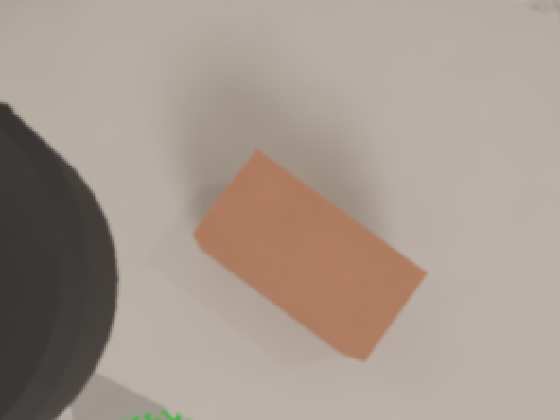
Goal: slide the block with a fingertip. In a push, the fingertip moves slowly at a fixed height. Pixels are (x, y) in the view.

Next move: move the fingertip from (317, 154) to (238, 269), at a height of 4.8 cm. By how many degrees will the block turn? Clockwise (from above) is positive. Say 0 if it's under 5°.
-54
